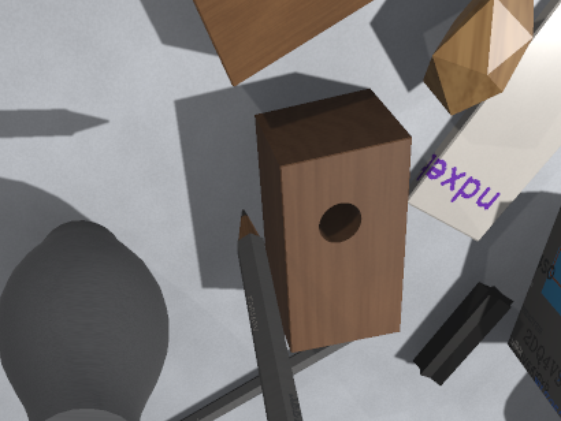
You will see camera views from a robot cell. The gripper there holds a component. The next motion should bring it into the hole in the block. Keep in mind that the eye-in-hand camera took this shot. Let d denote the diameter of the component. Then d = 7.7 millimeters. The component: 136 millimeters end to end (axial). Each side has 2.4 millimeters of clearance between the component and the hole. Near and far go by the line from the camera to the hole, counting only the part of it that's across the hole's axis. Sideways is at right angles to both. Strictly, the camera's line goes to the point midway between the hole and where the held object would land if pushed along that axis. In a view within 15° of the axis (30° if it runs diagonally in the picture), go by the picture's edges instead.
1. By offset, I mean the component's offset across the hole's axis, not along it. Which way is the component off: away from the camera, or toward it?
toward
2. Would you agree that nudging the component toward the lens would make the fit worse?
Yes
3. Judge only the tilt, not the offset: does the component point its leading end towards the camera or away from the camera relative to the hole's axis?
Towards
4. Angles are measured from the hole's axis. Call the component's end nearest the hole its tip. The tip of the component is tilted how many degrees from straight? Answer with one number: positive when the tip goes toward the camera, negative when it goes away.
+4°
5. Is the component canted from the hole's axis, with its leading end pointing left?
No
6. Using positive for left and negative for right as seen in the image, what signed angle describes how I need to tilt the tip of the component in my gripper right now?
5°
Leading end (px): (243, 210)
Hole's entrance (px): (340, 223)
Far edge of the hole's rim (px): (347, 239)
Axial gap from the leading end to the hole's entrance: 1.19 cm
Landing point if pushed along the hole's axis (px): (236, 192)
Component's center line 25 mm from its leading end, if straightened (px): (259, 255)
